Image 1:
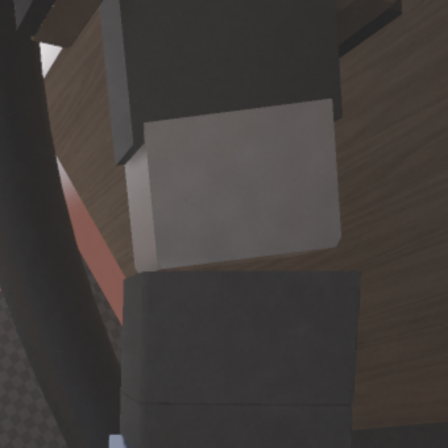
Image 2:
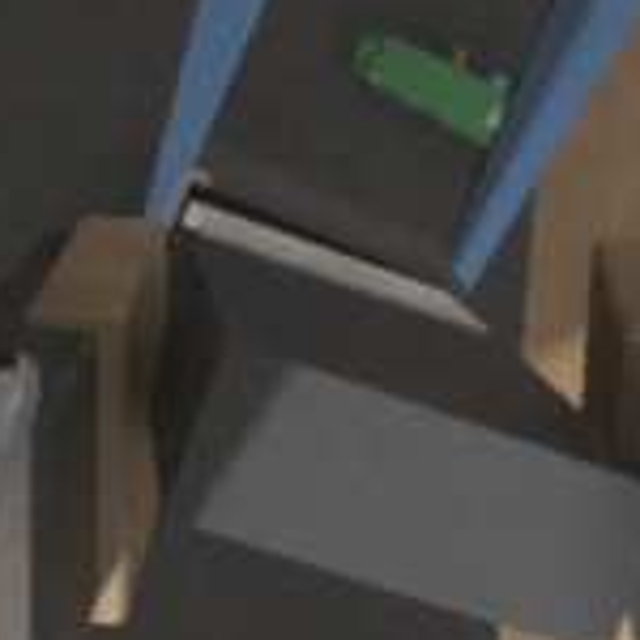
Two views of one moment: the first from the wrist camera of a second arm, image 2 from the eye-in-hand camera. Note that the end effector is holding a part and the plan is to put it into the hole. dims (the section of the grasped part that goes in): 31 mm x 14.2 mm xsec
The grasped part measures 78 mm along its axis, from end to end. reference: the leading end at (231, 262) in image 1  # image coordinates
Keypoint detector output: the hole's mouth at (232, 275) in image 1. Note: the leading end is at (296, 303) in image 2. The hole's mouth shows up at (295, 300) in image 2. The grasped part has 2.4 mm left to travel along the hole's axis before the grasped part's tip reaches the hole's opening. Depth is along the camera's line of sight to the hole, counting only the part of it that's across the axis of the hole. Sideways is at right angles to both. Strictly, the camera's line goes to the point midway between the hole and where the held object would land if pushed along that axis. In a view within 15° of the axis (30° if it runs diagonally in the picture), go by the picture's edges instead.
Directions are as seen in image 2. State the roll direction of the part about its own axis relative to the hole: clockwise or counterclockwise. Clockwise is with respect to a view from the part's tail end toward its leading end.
Counterclockwise

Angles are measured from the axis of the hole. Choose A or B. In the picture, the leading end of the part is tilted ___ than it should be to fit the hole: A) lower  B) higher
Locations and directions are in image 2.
B

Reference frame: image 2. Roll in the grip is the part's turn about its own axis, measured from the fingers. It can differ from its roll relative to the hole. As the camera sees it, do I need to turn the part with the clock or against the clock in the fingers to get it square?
against
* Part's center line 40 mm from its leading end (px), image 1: (212, 29)
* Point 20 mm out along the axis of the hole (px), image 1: (236, 161)
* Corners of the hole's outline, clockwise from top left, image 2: (191, 179), (454, 291), (399, 418), (136, 308)
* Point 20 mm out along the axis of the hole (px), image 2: (295, 326)
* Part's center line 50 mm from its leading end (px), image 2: (363, 409)
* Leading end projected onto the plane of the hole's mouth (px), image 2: (296, 300)
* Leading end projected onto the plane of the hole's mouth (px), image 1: (231, 275)
